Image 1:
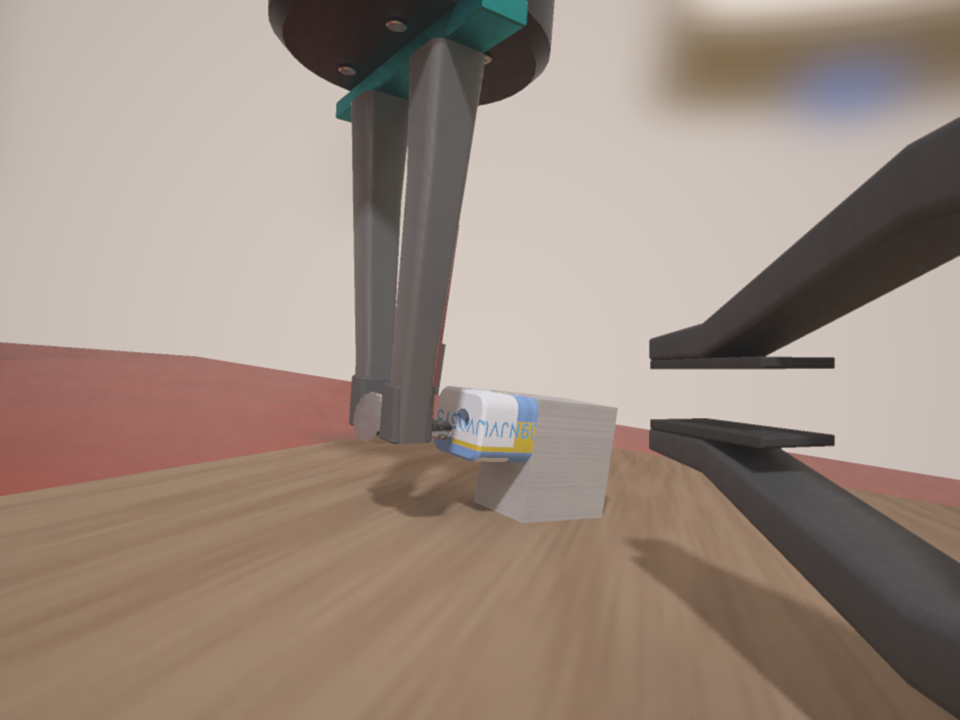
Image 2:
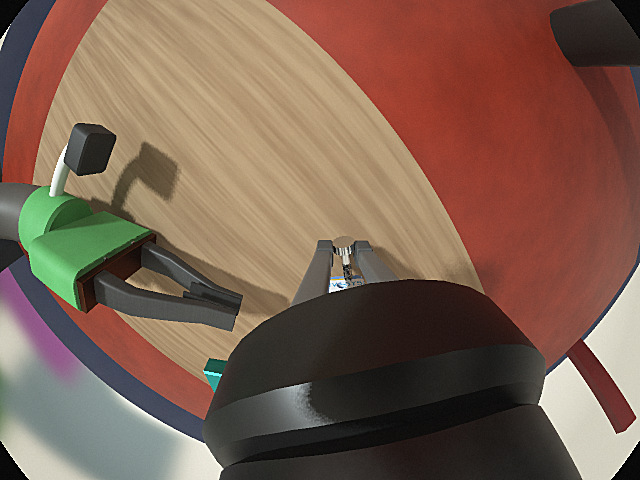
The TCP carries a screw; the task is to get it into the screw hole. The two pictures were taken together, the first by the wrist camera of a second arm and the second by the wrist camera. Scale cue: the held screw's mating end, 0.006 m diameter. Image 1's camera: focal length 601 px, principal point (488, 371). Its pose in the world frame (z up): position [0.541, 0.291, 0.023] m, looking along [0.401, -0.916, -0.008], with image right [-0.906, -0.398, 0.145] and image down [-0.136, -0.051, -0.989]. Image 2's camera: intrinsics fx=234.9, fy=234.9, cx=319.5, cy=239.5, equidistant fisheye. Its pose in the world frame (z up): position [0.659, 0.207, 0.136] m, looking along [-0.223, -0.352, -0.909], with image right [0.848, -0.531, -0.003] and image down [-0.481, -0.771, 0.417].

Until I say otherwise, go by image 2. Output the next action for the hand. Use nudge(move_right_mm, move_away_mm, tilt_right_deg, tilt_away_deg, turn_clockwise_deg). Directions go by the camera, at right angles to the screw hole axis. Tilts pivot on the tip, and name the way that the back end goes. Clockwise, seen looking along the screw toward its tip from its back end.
nudge(-4.6, -4.8, 6, 7, 0)
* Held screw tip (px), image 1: (446, 431)
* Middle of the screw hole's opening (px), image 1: (462, 420)
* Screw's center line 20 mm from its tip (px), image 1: (396, 422)
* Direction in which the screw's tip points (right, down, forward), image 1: [0.68, 0.20, 0.70]
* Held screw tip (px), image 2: (348, 278)
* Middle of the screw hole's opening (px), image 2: (342, 285)
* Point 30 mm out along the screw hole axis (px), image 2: (340, 245)
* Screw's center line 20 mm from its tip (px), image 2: (345, 255)
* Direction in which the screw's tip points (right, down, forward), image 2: [0.18, 0.84, 0.51]
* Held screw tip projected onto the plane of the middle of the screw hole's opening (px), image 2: (348, 280)
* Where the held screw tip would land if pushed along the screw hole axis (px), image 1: (451, 431)

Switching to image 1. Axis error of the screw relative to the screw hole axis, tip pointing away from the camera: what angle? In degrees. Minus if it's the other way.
+7

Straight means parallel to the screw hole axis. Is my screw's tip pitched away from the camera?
Yes.
